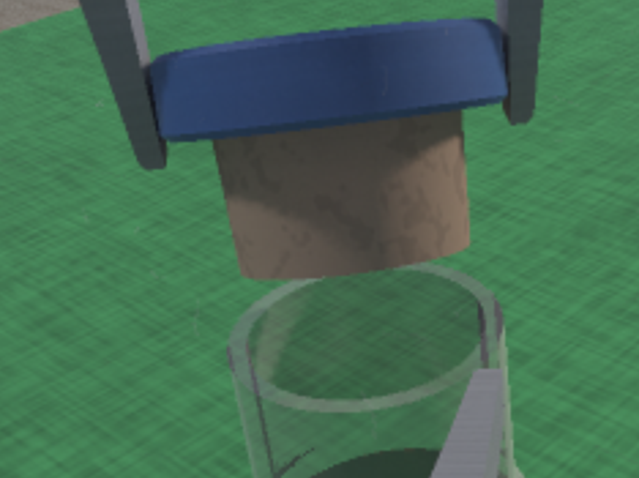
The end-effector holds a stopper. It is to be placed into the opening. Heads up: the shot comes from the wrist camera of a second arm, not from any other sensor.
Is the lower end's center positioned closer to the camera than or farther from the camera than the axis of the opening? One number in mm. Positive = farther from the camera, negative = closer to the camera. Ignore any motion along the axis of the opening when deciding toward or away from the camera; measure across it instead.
-0.4
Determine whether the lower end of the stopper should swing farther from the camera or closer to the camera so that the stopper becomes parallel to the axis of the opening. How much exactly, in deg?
20.9° farther
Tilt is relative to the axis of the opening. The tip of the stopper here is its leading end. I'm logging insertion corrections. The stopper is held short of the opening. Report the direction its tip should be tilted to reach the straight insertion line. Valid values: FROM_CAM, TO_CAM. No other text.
FROM_CAM
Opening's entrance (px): (366, 328)
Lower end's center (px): (356, 256)
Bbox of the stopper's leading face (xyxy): [241, 236, 470, 280]
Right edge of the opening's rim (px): (483, 311)
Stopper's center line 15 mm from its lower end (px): (341, 144)
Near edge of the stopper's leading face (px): (359, 273)
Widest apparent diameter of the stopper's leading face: 231 px
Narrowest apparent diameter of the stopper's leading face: 31 px
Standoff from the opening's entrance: 11.7 mm
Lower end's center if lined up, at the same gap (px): (355, 255)
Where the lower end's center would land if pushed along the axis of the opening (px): (367, 329)
